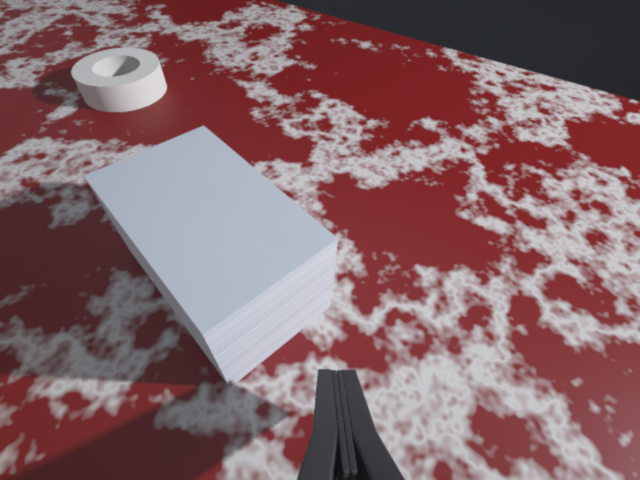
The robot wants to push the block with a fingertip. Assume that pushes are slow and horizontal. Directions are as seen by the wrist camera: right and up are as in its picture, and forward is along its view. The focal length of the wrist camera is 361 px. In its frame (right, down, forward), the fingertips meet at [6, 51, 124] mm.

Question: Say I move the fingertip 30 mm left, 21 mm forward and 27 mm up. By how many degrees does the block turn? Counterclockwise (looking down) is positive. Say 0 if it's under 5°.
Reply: 0

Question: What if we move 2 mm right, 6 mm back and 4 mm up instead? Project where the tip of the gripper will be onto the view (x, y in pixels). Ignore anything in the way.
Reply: [342, 385]
